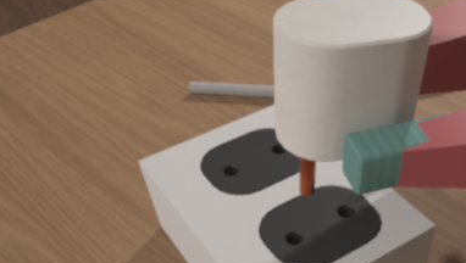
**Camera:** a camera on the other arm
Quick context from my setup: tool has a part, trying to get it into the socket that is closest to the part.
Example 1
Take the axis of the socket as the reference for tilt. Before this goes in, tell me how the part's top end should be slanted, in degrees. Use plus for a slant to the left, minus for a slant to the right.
+3.7°
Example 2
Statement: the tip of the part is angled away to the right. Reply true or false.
false
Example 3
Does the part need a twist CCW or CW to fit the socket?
It needs a 15.8° twist CCW.
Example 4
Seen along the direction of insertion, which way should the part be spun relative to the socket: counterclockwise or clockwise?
It should be spun counterclockwise.
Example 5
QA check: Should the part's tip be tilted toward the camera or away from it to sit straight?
The tip should be tilted 2.6° away from the camera.
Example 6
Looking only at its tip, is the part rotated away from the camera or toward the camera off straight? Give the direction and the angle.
Toward the camera, 2.6°
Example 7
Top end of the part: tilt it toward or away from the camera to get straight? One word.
toward
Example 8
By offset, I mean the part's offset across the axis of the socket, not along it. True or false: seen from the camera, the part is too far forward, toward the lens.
False
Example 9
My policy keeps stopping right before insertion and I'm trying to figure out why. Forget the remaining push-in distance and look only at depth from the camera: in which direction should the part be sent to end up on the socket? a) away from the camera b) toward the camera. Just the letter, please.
b
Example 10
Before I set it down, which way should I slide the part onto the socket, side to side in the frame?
Left
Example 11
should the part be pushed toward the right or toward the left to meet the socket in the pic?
toward the left
